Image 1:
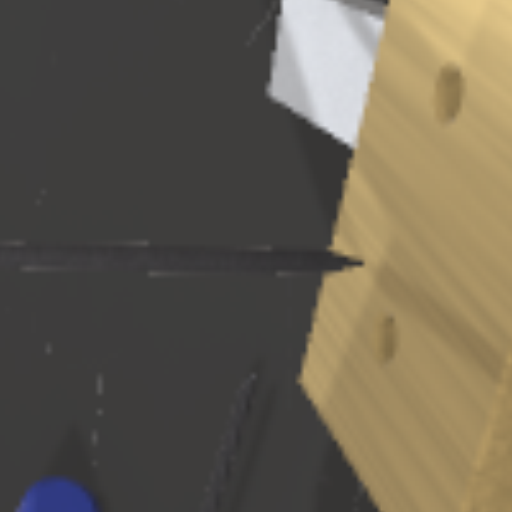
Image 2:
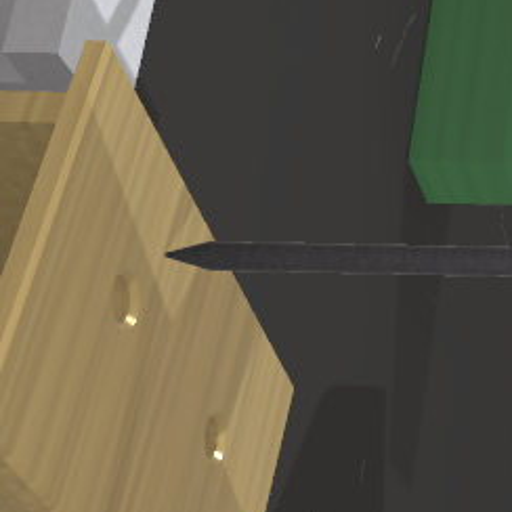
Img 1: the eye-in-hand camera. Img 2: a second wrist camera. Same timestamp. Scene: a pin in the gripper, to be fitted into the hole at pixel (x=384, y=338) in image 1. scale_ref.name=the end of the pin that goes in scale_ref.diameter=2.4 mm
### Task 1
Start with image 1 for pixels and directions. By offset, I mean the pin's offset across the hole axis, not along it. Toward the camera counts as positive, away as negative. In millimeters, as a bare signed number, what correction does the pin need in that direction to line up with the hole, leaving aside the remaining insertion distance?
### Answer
4.4

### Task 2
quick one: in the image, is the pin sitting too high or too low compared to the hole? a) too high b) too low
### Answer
a

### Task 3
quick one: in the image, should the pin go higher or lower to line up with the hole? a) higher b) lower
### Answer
b
